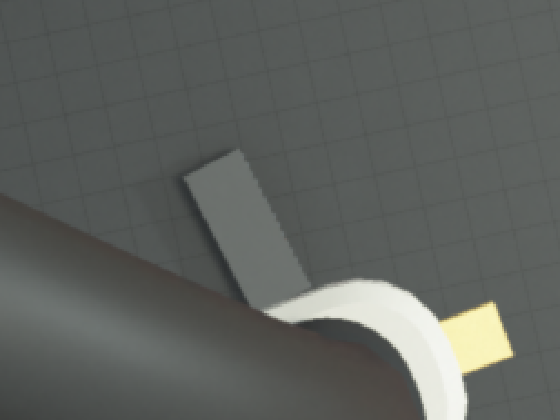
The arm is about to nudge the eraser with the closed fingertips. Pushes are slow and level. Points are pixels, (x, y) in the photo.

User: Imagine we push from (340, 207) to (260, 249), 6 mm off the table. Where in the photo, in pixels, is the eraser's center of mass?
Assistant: (247, 231)

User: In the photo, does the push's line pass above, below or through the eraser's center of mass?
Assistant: Below it

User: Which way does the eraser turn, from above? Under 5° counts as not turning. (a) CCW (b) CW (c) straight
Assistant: b
